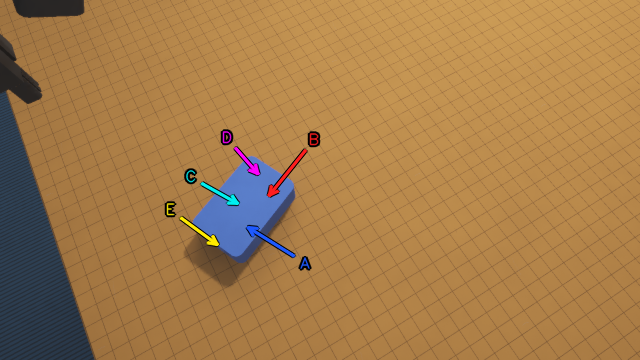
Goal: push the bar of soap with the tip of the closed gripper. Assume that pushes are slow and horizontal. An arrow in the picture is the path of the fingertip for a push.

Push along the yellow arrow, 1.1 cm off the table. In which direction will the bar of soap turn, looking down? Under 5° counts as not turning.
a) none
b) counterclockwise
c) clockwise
b
